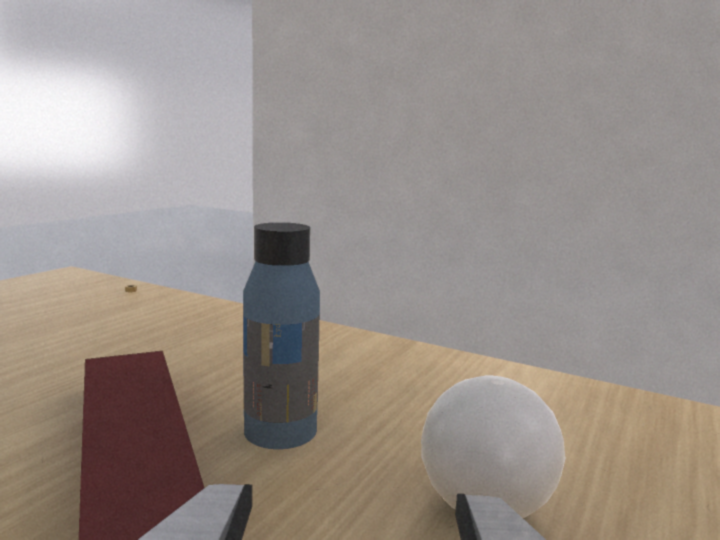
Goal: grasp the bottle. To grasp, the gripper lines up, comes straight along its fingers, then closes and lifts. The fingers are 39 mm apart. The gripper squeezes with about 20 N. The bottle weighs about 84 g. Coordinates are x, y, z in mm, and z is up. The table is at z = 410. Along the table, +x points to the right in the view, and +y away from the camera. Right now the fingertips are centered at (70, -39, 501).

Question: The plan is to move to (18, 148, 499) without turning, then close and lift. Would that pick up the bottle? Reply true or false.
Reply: false

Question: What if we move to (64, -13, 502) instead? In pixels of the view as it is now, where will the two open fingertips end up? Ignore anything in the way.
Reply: (250, 425) and (415, 433)

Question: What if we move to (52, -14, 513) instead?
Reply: (194, 380) and (364, 388)
